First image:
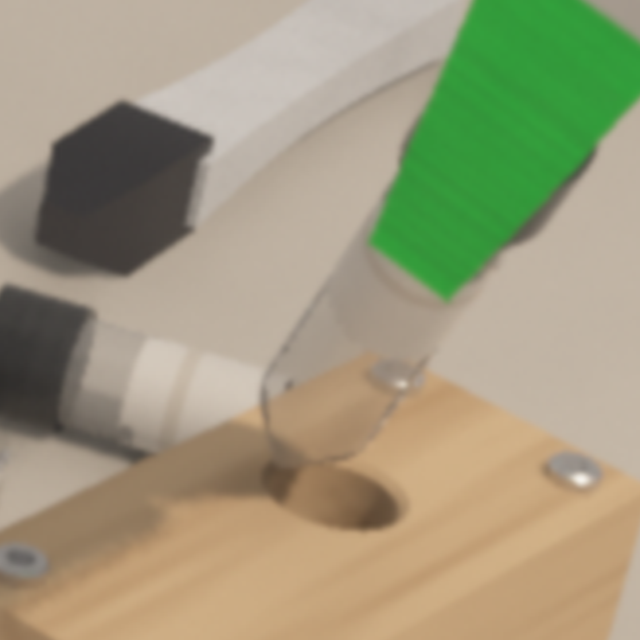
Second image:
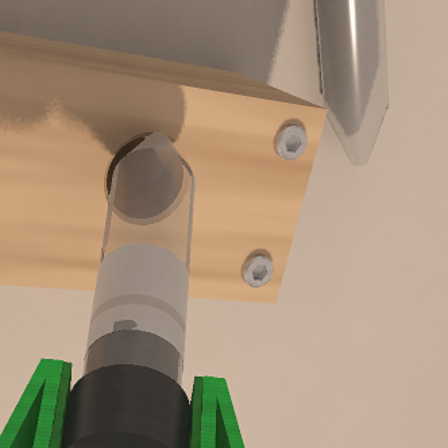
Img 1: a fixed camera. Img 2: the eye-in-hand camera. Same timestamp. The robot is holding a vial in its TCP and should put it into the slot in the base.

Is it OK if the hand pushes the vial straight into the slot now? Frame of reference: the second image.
Not yet. Swing the vial's back end 26° to the right and 19° toward the top of the picture, pivoting on its leading end. Move the vial 1 mm to the left and 6 mm toward the bottom of the picture. Then guide it straight in.

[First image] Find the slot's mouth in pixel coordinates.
[335, 491]

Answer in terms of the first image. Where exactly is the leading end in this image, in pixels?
[285, 454]

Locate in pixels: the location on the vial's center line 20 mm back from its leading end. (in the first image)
[354, 355]

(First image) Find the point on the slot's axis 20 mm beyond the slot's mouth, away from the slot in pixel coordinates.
[382, 299]

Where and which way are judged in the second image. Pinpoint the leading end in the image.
[158, 140]

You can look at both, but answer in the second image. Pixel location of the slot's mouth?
[147, 179]

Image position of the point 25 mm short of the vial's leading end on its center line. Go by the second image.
[146, 252]

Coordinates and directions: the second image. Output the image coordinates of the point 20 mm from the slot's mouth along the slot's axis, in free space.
[207, 220]

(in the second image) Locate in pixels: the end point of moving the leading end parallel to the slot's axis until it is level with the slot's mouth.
[155, 138]

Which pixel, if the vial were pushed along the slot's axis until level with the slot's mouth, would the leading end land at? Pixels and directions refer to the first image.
[283, 462]

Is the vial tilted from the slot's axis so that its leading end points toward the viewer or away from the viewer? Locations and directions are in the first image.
Away

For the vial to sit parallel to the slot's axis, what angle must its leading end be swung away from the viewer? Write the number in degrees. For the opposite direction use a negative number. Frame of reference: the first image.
-31
